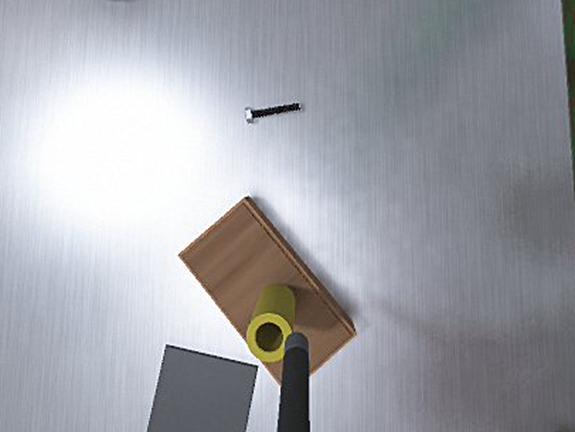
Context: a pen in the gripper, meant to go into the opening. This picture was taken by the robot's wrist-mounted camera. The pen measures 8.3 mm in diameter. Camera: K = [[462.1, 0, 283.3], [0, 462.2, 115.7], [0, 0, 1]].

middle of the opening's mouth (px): (269,337)
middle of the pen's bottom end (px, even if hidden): (296,342)
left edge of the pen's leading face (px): (287,341)
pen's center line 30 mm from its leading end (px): (294,398)
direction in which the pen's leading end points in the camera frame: [0.05, -0.03, 1.00]
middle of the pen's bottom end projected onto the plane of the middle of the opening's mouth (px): (297,332)

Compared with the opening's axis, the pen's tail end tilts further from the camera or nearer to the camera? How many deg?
further, 9°

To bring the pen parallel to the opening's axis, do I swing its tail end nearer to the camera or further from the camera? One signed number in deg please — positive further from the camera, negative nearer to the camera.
-9

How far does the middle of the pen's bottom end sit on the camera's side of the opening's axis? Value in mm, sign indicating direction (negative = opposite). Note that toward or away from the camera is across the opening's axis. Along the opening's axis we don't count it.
+3.3

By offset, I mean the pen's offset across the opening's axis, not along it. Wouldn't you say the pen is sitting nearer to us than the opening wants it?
Yes
